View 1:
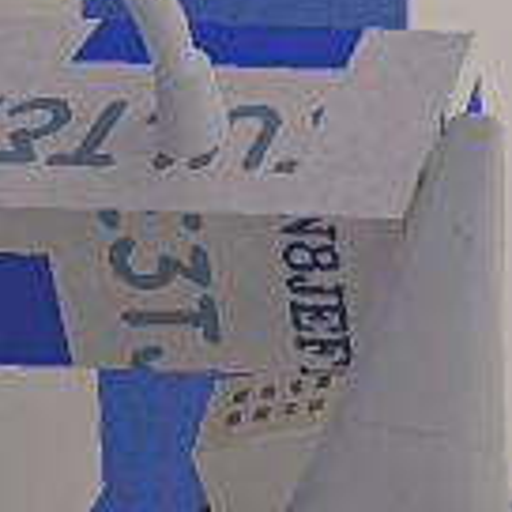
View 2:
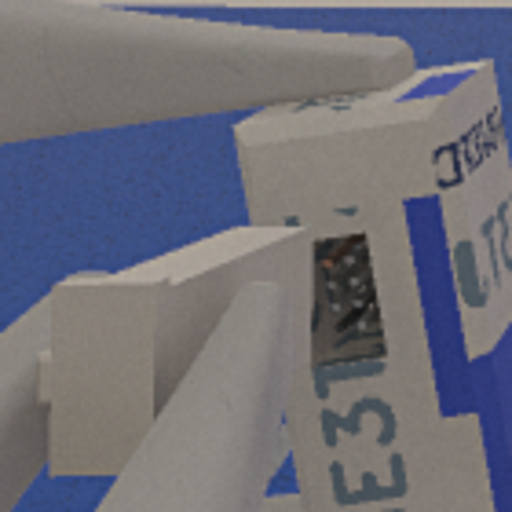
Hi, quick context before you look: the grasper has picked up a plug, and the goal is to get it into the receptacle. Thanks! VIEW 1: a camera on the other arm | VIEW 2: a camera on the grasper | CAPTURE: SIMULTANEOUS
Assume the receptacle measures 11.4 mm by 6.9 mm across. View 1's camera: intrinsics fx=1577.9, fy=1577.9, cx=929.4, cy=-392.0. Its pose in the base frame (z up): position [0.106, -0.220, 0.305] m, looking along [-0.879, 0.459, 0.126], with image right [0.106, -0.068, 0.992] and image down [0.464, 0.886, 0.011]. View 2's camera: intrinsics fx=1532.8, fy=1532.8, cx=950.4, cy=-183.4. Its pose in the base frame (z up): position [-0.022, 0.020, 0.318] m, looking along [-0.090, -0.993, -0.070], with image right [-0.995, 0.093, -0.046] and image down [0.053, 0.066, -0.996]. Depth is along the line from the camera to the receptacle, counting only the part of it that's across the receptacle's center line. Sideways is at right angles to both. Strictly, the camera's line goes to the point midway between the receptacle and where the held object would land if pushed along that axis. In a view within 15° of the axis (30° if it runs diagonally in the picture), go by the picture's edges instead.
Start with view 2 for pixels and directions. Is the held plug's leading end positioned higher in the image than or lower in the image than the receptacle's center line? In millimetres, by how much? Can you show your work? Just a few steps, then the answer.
Tip at (274, 293), receptacle at (338, 300)
Gap along the axis ≈ 7.6 mm
Pushed straight in, it lands at (310, 261)
Its miss has a component of 39.7 px toward the top of the picture
Scale that way ≈ 11.07 px/mm
Offset = 39.7 / 11.07 = 3.6 mm
Final answer: 3.6 mm higher
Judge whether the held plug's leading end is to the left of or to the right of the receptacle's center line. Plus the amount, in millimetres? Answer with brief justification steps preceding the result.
Tip at (274, 293), receptacle at (338, 300)
Gap along the axis ≈ 7.6 mm
Pushed straight in, it lands at (310, 261)
Its miss has a component of 26.5 px to the left
Scale that way ≈ 11.37 px/mm
Offset = 26.5 / 11.37 = 2.3 mm
Final answer: 2.3 mm left
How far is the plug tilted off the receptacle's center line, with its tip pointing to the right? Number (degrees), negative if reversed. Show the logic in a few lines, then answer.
Tip at (274, 293)
20 mm back along its center line: (144, 358)
If it were straight, that would be at (154, 397)
The difference has a component of 10.4 px to the left
At about 14.3 px/mm, that's 10.4 / 14.3 = 0.7 mm
Its back end leans asin(0.7 / 20) = 2° that way, so its tip points to the right
Final answer: 2
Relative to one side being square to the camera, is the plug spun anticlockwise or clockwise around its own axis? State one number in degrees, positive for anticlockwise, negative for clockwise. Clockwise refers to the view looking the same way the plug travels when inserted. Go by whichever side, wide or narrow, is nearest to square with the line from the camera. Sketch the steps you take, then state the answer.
Across its tip, its midline runs from (274, 360) to (275, 226)
Square to the camera, that would run from (301, 353) to (247, 232)
So it's rolled about 25° clockwise
Final answer: -25
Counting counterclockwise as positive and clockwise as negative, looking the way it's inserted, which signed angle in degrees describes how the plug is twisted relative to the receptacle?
-7°
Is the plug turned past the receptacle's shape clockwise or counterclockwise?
clockwise
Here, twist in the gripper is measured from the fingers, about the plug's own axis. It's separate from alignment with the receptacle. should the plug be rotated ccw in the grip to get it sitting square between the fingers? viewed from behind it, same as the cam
no
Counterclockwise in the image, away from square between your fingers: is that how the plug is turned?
Yes
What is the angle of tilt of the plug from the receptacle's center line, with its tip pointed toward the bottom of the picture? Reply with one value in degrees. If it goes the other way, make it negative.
8
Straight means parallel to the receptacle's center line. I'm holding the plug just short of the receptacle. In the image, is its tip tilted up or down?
Down
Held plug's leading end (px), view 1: (278, 400)
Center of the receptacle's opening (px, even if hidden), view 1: (222, 304)
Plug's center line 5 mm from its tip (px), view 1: (294, 448)
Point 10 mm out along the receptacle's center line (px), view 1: (238, 402)
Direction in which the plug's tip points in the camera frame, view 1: [-0.09, -0.92, -0.38]
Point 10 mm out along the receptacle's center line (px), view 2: (291, 346)
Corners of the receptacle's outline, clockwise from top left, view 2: (288, 244), (366, 232), (388, 357), (310, 369)
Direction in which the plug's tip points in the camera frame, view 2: [0.02, 0.08, 1.00]
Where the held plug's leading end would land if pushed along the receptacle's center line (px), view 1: (266, 325)
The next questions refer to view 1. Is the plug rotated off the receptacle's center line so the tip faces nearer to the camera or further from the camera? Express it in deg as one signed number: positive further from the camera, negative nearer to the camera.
5
